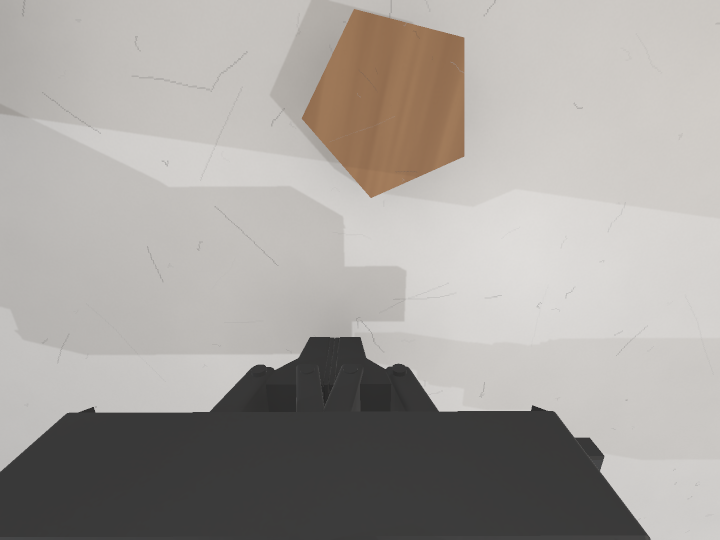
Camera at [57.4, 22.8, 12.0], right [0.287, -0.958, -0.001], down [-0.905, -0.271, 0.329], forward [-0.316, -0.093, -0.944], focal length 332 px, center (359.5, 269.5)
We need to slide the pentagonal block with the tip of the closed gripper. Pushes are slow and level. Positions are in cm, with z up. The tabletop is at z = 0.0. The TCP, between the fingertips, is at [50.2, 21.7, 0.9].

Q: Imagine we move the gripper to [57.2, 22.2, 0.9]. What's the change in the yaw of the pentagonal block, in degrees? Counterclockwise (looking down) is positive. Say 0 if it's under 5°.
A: 0

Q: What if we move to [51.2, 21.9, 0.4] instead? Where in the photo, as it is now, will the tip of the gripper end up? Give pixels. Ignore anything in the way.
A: [337, 322]
